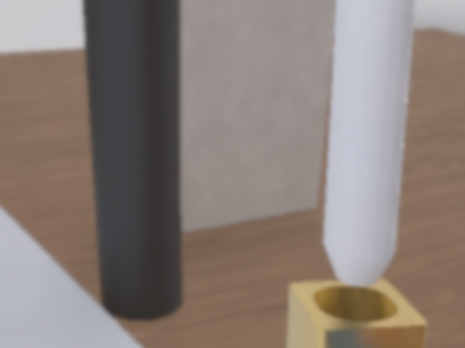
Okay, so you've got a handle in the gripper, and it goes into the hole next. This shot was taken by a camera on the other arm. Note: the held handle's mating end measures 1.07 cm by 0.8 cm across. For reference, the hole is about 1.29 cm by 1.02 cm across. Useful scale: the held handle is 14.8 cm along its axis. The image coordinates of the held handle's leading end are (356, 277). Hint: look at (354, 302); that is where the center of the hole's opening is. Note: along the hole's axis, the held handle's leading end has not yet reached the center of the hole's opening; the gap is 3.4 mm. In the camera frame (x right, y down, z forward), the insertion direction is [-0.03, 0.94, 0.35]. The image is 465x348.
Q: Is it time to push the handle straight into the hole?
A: Yes. It's lined up and straight, so guide it straight in.

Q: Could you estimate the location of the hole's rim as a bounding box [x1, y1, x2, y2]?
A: [312, 285, 398, 321]

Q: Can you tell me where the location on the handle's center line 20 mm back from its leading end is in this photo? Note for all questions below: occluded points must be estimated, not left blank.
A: (367, 119)

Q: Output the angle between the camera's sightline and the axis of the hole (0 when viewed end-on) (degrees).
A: 69

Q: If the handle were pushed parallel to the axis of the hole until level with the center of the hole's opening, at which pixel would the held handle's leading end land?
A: (354, 302)
